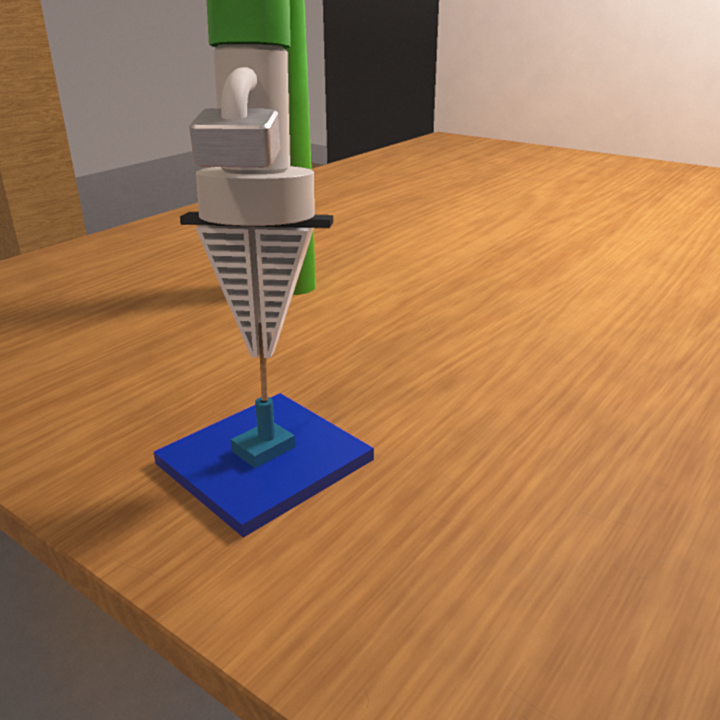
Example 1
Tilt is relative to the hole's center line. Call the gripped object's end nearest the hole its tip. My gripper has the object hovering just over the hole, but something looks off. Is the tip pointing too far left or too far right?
Too far left.
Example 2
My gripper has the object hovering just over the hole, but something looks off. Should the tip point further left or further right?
Further right.
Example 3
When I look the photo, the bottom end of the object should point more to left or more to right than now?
right
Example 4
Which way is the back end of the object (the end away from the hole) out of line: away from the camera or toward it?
Away from the camera
